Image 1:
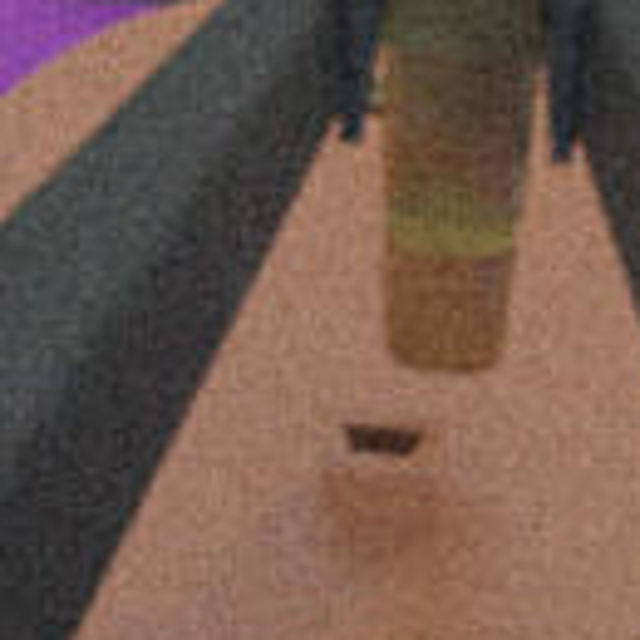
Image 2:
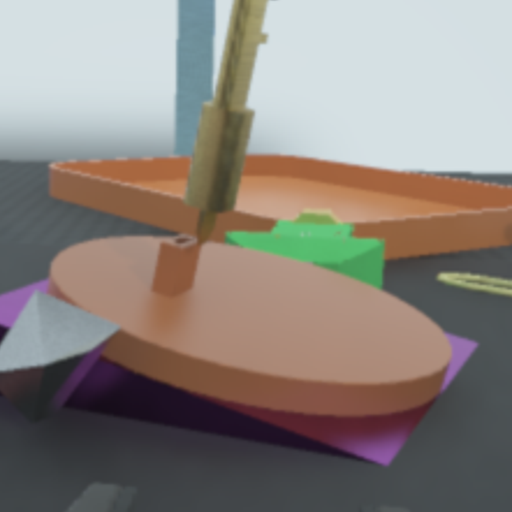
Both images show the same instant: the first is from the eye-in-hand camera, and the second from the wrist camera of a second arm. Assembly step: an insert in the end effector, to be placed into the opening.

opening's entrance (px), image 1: [381, 440]
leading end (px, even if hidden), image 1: [441, 368]
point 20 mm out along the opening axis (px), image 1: [383, 352]
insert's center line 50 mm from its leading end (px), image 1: [457, 113]
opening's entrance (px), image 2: [182, 240]
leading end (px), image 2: [201, 244]
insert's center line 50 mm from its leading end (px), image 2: [242, 42]
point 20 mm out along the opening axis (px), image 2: [197, 165]
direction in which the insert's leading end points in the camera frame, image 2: [-0.18, 0.93, 0.31]
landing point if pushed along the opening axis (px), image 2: [199, 252]
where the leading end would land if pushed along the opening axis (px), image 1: [440, 377]
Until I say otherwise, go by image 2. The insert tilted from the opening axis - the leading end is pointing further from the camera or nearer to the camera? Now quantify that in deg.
0°
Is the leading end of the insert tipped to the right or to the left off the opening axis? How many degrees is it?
0°
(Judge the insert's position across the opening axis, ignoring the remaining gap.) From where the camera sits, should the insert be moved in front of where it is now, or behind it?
behind
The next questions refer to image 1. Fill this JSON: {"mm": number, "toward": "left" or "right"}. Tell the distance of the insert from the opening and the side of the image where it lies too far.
{"mm": 6.3, "toward": "right"}
